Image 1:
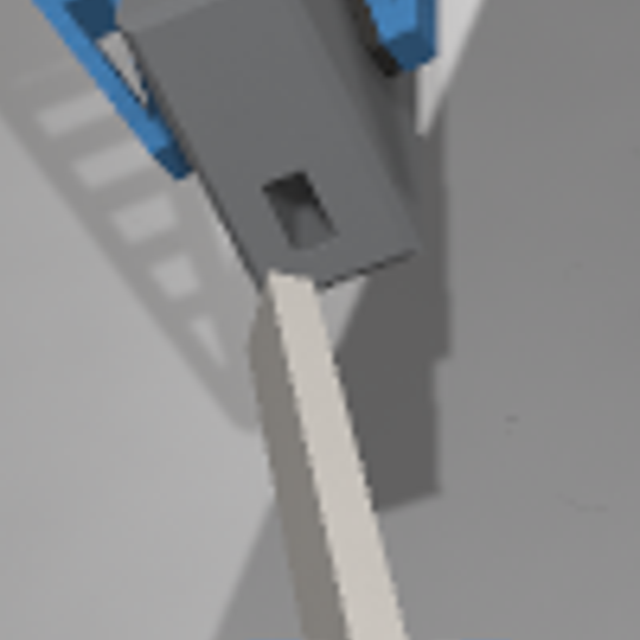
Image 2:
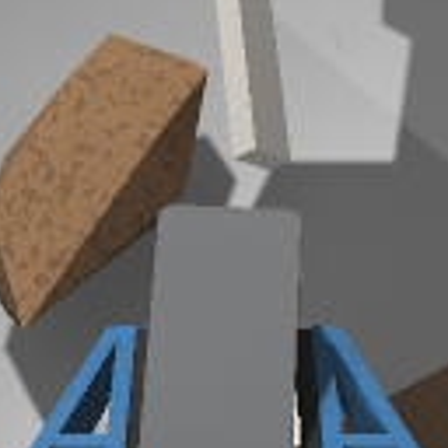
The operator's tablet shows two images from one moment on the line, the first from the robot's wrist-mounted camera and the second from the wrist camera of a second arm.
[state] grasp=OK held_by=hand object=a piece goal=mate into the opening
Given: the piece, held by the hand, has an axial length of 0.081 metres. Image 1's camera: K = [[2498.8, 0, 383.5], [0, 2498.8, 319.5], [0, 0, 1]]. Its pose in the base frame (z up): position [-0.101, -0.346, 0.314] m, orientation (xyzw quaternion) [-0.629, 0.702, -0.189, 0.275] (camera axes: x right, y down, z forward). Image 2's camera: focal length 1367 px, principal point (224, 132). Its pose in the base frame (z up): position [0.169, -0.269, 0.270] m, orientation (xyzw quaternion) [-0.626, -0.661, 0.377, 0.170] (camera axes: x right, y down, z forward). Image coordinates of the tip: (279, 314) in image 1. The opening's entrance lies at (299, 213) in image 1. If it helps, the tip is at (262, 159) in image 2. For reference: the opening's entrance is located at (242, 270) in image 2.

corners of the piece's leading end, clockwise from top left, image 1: (267, 271), (312, 280), (290, 355), (246, 347)
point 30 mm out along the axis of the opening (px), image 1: (289, 380)
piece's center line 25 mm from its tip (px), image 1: (309, 448)
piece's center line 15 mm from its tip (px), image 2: (250, 63)
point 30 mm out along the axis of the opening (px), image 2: (253, 68)
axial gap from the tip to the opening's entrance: 16 mm
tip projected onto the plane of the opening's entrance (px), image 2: (256, 272)
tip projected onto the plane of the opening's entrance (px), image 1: (285, 227)

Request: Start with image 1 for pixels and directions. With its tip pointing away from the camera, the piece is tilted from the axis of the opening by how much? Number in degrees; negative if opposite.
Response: 5.1

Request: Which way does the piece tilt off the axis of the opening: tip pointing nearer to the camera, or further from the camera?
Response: further

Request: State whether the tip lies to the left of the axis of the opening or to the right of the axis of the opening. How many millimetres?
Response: 1 mm left

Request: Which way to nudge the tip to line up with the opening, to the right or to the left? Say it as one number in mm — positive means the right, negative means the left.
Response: 1

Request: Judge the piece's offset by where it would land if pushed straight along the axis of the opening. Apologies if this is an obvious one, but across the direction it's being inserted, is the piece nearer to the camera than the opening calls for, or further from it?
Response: further

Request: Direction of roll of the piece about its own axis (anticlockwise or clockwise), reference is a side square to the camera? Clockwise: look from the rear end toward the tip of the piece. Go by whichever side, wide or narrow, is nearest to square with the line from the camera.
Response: clockwise

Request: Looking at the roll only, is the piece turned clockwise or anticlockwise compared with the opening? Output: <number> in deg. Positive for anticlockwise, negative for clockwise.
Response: -39.3

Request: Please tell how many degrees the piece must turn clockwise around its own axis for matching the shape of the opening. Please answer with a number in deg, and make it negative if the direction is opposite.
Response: -39.3

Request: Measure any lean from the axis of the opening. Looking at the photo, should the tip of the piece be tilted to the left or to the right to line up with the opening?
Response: To the right.

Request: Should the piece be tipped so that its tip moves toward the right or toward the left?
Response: Its tip should move toward the right.
